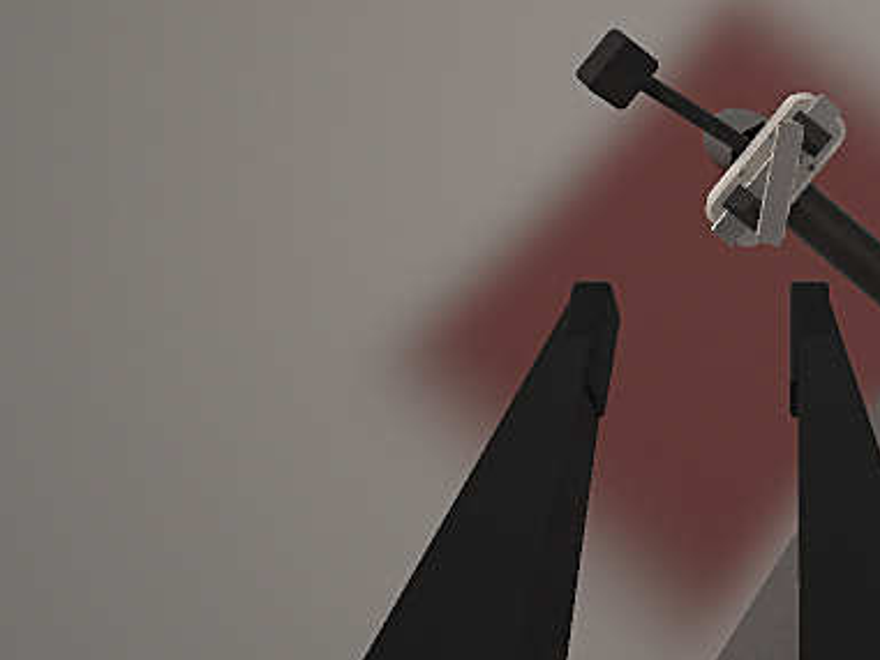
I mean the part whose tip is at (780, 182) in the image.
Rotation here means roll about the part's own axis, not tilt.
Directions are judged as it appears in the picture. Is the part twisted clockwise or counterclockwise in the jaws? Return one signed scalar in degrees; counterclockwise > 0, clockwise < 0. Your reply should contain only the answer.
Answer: 28
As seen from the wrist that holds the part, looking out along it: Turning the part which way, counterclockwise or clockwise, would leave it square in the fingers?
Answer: counterclockwise
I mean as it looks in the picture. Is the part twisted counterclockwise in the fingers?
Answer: yes
